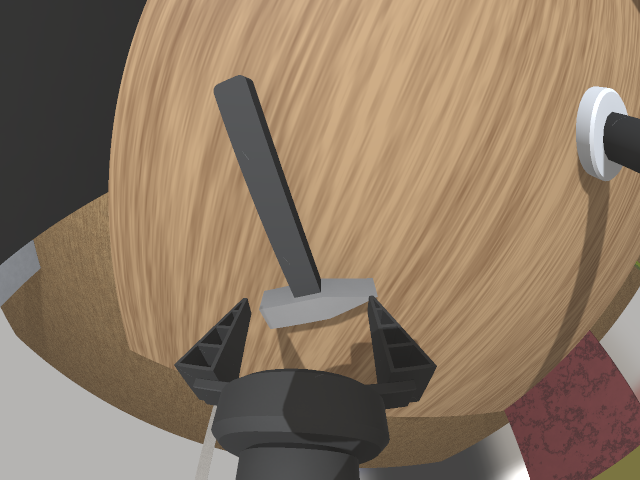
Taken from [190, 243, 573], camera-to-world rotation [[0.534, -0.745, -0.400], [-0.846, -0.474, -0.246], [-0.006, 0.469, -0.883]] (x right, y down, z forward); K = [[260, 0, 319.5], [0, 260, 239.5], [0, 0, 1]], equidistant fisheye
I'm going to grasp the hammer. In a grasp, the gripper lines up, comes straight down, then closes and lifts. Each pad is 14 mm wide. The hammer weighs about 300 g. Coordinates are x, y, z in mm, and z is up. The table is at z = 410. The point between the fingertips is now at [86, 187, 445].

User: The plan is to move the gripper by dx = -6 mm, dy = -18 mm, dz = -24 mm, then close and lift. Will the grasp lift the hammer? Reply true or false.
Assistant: false

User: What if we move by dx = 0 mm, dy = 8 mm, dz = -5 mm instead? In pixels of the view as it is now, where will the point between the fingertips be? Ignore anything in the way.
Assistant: [297, 296]
